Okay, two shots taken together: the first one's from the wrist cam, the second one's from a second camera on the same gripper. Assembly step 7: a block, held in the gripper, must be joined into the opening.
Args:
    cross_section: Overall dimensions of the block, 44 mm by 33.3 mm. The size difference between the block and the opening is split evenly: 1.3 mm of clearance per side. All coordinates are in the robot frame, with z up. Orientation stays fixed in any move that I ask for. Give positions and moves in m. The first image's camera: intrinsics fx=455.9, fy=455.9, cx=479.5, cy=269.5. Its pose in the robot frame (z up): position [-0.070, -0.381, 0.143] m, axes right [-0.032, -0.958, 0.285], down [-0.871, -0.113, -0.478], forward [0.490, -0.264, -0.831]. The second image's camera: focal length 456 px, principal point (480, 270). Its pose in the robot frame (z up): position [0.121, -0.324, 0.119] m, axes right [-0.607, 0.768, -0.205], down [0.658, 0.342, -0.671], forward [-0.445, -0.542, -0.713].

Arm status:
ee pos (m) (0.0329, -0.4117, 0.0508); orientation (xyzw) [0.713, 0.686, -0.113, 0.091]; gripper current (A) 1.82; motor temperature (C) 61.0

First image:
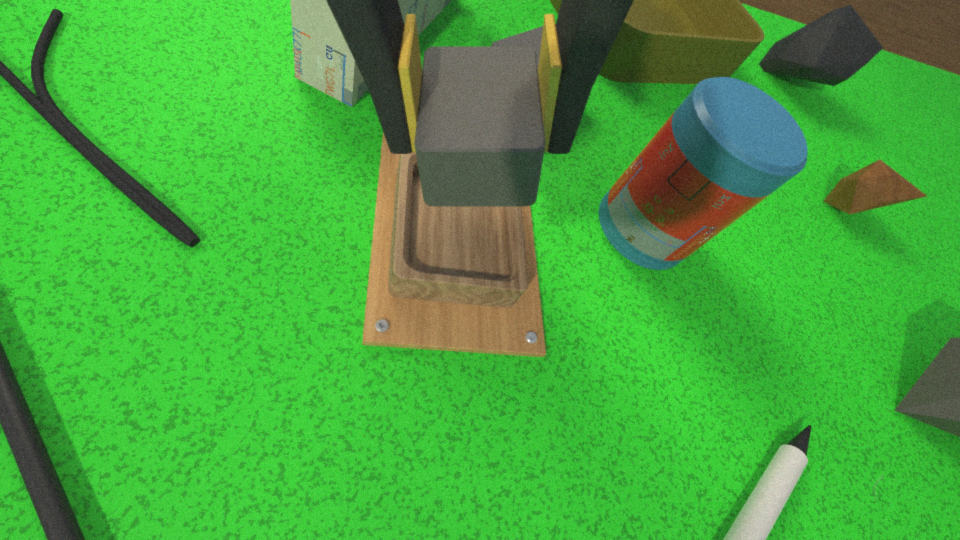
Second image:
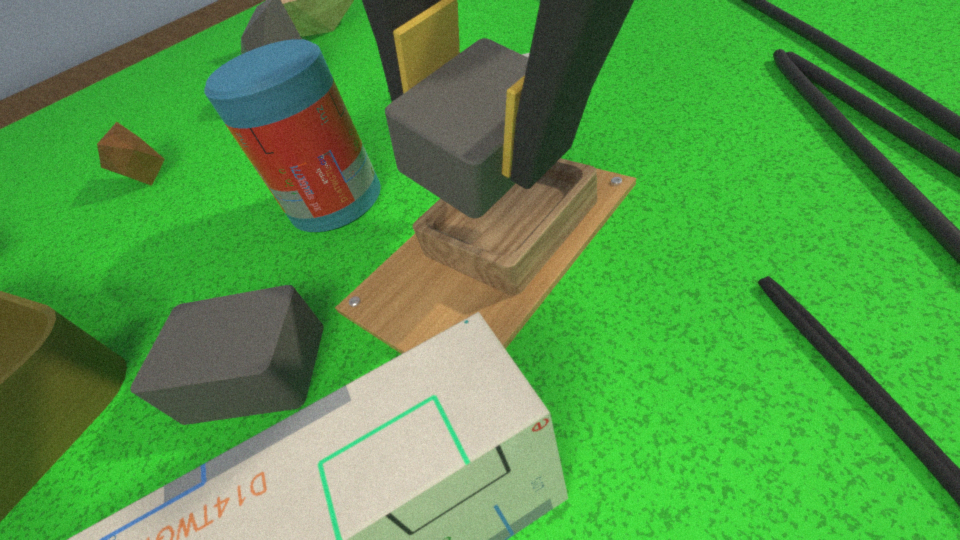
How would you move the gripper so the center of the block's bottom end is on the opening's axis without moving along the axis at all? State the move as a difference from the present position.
(-0.0072, -0.0003, 0.0000)
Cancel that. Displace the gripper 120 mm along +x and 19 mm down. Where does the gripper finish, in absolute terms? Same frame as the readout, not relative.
(0.1529, -0.4117, 0.0318)
